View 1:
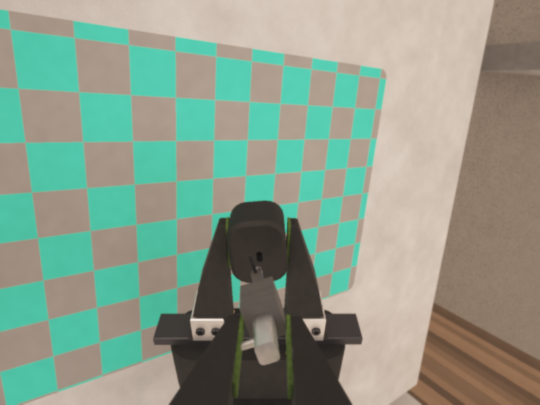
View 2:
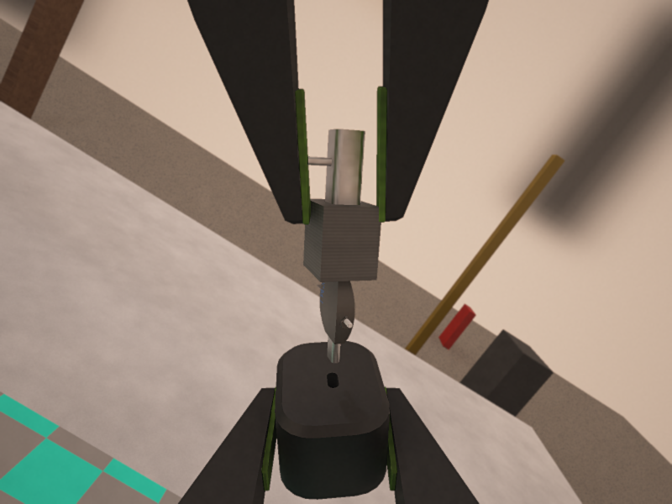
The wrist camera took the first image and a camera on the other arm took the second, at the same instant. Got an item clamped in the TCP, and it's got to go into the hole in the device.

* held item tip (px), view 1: (259, 270)
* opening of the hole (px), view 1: (259, 257)
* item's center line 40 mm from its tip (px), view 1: (265, 332)
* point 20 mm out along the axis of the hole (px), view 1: (258, 288)
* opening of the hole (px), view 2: (332, 380)
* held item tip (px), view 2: (333, 358)
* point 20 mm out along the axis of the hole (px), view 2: (331, 305)
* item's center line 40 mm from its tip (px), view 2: (343, 177)
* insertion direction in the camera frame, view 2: [0.01, 0.92, 0.39]
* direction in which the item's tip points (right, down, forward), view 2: [-0.06, 0.98, 0.21]
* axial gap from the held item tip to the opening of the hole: 7.3 mm
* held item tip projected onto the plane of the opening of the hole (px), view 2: (333, 385)
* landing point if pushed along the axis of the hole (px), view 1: (259, 260)
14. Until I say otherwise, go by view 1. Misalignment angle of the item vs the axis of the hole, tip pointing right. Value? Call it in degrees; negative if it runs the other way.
-3
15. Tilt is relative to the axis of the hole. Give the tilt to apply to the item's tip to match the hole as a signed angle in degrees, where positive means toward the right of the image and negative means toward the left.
+3°
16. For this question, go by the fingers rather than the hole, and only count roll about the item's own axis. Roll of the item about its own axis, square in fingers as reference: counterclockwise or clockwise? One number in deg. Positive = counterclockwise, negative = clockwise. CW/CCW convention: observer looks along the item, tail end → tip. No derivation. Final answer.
18
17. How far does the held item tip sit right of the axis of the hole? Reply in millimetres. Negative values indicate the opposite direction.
0.2
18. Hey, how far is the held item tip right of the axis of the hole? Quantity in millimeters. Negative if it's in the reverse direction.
0.2
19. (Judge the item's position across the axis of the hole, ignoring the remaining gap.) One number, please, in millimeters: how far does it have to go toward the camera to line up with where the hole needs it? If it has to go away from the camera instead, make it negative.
+1.7 mm
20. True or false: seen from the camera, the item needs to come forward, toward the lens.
True
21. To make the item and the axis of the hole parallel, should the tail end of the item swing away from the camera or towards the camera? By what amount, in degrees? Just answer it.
away, 11 degrees
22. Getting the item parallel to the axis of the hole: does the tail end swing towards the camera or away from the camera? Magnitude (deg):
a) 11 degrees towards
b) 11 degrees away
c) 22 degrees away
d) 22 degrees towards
b
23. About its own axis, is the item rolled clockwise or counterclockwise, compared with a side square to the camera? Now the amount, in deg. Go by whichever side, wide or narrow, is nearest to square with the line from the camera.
counterclockwise, 13 degrees
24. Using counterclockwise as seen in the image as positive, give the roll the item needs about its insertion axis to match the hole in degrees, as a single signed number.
-12
